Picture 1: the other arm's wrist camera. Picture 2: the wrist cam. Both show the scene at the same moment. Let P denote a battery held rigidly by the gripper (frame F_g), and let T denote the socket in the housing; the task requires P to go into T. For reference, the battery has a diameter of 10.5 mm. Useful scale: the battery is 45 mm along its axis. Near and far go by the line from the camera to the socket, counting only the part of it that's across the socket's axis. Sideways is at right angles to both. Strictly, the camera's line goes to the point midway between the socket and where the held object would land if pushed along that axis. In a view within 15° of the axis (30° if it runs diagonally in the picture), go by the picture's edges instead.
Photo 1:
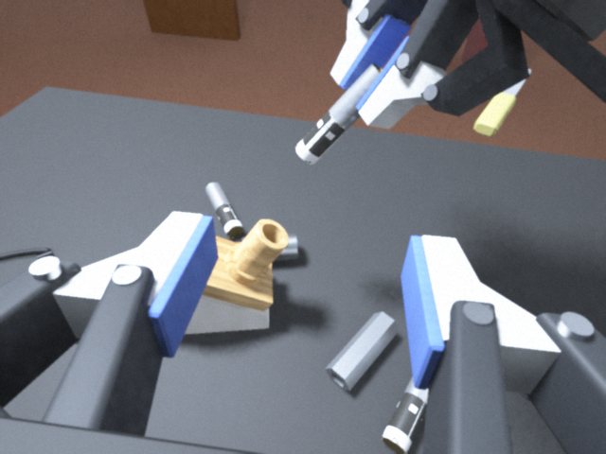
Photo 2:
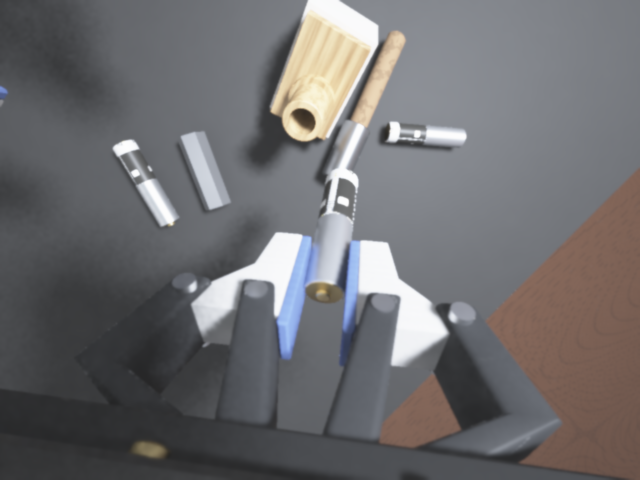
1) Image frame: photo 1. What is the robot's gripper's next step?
Swing the battery's rear end 5 deg to the left and 5 deg nearer to the camera, pivoting on its leading end. Move the battery 10.7 mm to the right and 16.7 mm nearer to the camera. Then slide it straight in.
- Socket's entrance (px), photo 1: (273, 233)
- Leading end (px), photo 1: (304, 155)
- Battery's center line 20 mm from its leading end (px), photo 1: (337, 121)
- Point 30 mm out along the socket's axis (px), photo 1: (312, 187)
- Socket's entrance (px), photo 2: (302, 121)
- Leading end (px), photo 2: (342, 180)
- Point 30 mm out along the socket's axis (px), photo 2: (286, 158)
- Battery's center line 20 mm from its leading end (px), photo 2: (335, 223)
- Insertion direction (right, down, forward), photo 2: [0.12, -0.67, 0.74]
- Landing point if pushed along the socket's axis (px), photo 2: (348, 141)
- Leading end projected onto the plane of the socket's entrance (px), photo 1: (269, 200)
